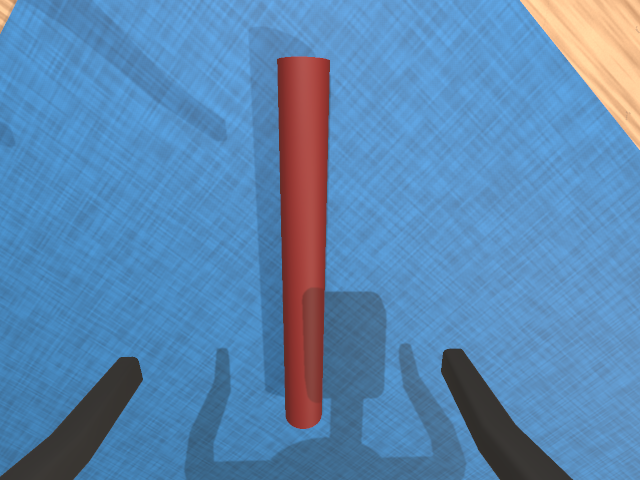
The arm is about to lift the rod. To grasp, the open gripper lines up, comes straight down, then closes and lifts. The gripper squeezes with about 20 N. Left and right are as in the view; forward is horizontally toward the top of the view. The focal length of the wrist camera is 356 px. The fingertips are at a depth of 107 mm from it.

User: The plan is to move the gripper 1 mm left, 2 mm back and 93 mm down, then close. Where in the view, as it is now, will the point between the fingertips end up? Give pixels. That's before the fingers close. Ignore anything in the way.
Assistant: (301, 254)

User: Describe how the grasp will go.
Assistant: It's held firmly, and lifts cleanly.

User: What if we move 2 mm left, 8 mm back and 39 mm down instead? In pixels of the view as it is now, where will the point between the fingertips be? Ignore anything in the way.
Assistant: (293, 317)

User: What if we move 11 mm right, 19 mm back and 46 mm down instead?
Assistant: (325, 330)
